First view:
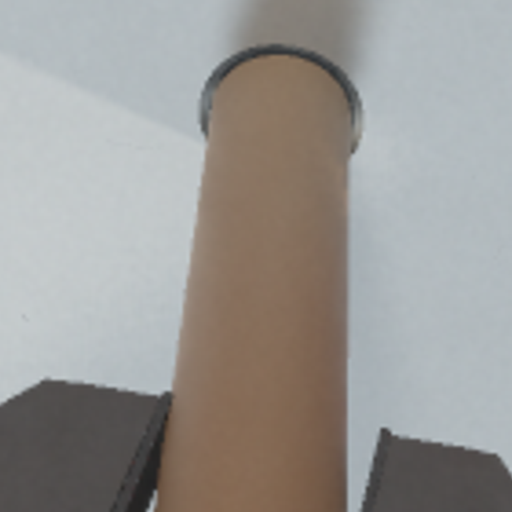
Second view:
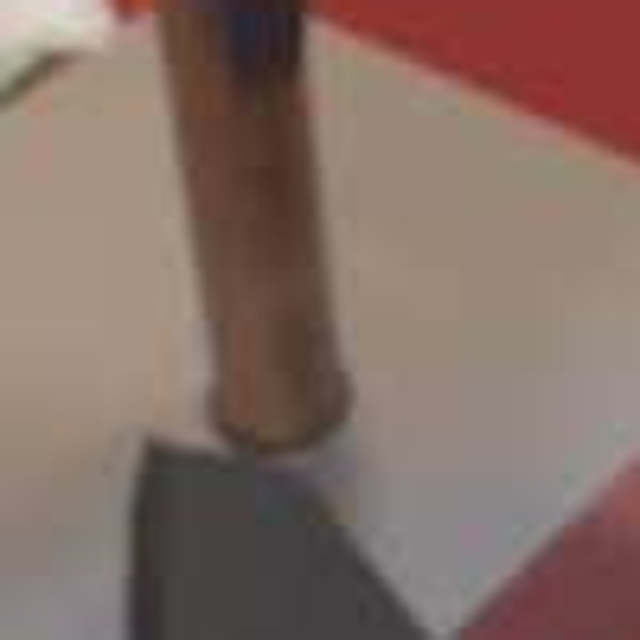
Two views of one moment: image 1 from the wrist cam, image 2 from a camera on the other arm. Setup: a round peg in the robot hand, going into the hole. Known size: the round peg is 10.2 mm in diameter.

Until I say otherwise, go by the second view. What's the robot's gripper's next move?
It's lined up and straight, so guide it straight in.
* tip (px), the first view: [281, 116]
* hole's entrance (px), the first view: [282, 117]
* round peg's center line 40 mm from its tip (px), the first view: [257, 436]
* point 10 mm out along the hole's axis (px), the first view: [272, 183]
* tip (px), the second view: [279, 395]
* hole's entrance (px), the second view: [277, 399]
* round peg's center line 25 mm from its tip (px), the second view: [247, 153]
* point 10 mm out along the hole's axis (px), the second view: [262, 305]
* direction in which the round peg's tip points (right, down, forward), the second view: [0.10, 0.75, 0.65]
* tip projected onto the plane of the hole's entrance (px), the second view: [280, 398]
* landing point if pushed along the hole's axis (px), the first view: [281, 114]
